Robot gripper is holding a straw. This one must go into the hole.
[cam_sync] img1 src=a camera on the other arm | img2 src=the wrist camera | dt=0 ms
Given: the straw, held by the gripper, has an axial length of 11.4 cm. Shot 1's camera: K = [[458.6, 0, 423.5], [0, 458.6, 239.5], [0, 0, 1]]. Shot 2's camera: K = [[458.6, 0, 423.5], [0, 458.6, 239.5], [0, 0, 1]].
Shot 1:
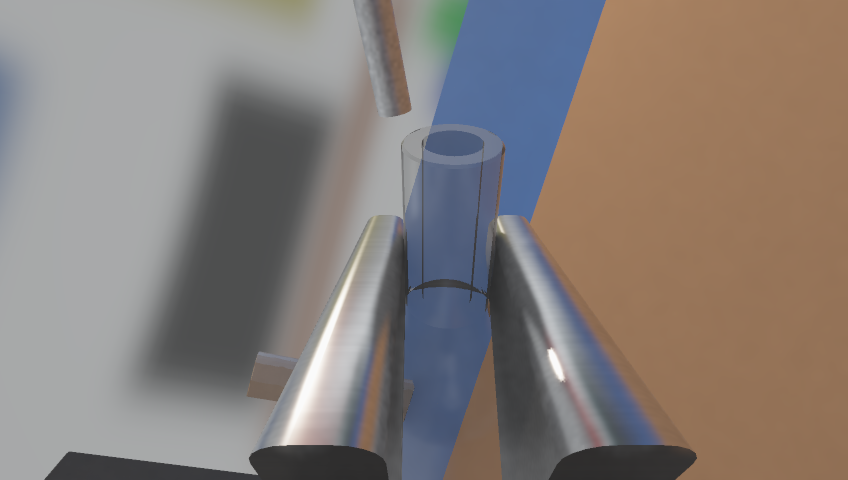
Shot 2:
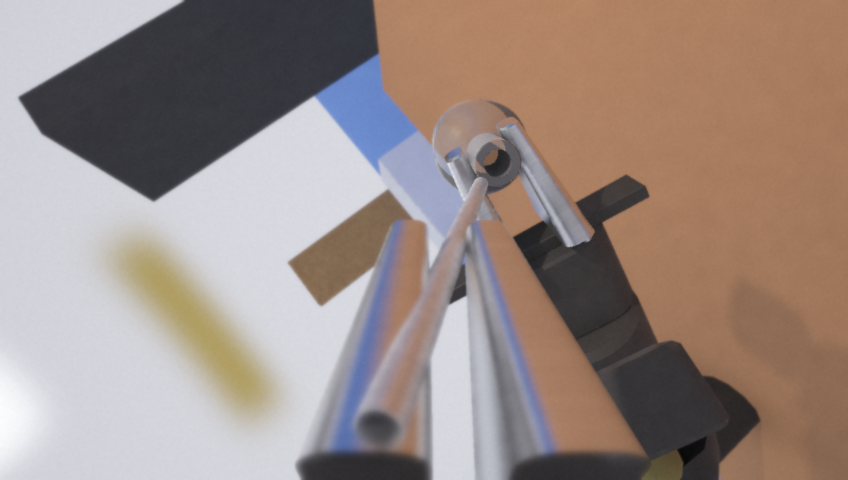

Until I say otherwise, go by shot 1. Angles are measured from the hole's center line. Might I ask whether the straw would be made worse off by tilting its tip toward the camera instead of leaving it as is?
Yes

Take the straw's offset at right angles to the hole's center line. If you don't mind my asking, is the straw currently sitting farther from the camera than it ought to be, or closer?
closer

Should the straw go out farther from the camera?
Yes

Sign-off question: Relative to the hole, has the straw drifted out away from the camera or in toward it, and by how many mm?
In toward the camera, 1.9 mm

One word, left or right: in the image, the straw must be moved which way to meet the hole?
right

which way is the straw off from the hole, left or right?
left

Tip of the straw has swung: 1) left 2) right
2
